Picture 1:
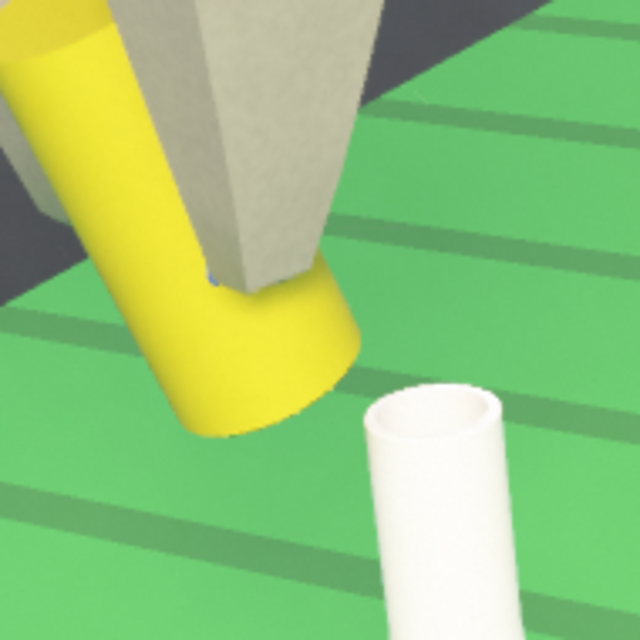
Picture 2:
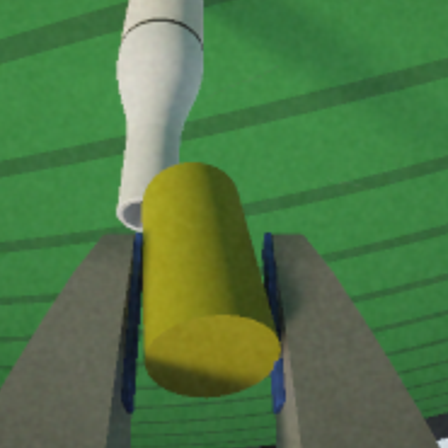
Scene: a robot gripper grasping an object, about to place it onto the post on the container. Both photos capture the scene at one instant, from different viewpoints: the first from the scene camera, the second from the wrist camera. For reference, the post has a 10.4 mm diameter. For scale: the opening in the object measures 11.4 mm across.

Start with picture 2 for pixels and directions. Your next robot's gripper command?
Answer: Swing the object's back end 4 degrees to the left and 18 degrees away from the viewer, pivoting on its leading end. Move the object 7 mm to the left and 9 mm away from the viewer. Then push it straight on.
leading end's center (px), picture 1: [270, 377]
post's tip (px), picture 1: [432, 411]
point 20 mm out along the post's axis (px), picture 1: [404, 151]
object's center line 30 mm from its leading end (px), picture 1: [86, 20]
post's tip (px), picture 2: [146, 216]
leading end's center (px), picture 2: [190, 202]
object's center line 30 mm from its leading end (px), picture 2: [211, 350]
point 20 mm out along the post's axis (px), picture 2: [138, 320]
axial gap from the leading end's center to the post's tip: 4 mm
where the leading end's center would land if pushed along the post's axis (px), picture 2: [191, 184]
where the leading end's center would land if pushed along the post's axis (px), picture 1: [276, 422]

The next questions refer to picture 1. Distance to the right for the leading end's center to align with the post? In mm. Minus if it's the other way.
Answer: 12

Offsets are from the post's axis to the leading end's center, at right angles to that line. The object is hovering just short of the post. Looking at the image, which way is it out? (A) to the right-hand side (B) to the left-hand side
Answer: B
